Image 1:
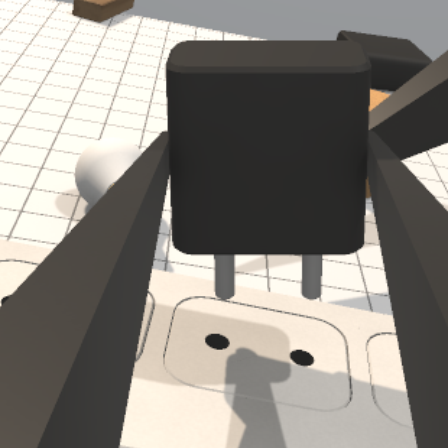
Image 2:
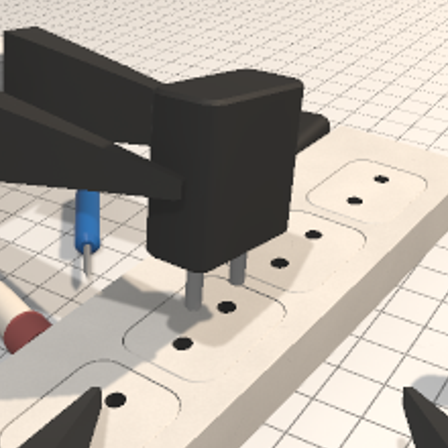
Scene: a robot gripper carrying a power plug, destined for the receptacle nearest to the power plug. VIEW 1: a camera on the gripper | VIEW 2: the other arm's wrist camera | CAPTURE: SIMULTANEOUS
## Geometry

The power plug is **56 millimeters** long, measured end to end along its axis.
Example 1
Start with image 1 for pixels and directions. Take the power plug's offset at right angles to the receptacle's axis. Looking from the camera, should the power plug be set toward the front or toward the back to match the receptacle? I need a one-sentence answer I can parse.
It should be set toward the front.
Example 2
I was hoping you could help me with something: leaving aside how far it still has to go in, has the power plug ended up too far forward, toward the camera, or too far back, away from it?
back
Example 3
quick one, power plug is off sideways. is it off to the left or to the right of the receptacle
to the left
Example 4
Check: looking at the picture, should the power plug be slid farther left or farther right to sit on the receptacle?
Farther right
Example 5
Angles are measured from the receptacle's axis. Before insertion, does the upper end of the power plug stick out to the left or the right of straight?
left
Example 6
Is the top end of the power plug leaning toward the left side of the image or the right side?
Left side
